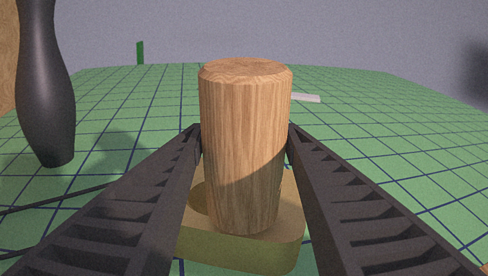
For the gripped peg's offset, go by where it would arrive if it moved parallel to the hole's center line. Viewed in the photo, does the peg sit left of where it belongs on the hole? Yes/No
No

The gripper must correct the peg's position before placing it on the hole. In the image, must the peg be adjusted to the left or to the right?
To the left

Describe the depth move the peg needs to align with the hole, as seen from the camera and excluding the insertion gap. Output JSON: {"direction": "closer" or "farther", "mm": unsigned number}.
{"direction": "farther", "mm": 15.3}

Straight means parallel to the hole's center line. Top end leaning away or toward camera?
toward

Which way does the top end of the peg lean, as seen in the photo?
Left

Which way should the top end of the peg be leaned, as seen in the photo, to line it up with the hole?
Right

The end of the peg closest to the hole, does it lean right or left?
It leans right.
